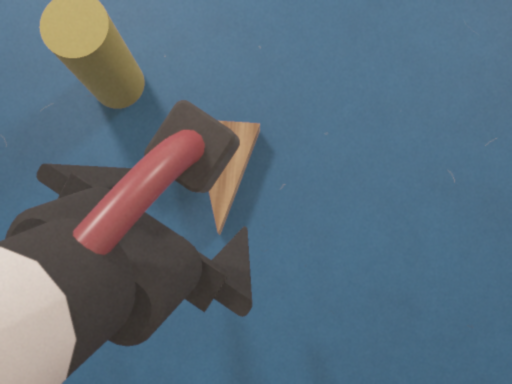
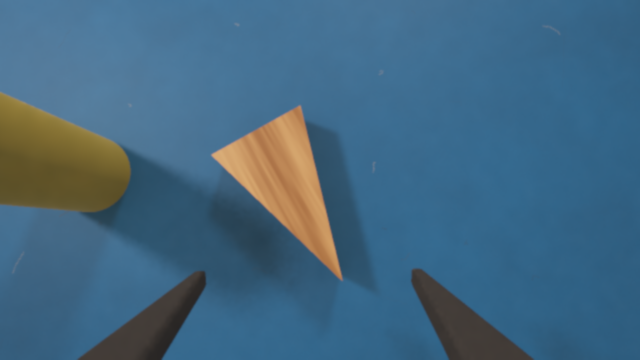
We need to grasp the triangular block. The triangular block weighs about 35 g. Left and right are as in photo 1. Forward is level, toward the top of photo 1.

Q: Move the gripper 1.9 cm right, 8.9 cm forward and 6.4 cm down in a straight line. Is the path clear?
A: Yes.
